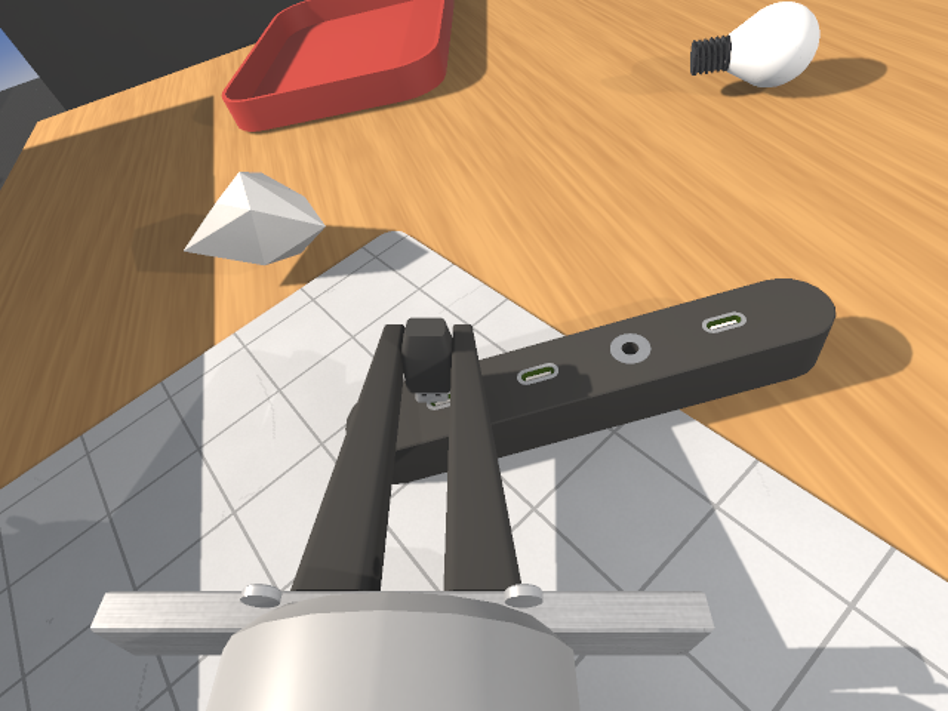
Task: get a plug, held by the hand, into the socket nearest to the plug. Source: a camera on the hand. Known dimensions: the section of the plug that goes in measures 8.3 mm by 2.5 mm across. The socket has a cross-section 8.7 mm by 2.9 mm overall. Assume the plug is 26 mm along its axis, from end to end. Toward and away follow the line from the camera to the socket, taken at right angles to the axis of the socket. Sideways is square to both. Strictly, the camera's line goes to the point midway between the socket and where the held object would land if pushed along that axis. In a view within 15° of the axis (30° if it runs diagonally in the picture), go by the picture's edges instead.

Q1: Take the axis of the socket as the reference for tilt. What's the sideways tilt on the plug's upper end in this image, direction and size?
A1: Right, 12°
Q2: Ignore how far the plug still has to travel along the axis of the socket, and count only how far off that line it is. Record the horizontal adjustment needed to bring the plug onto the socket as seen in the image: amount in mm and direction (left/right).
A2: 3 mm right
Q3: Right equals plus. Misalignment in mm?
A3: -3 mm
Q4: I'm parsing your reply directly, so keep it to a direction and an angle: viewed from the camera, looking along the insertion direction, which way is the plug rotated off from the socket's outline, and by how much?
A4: clockwise 10°
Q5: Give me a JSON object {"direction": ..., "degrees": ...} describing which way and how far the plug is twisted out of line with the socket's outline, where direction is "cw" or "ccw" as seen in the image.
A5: {"direction": "cw", "degrees": 10}
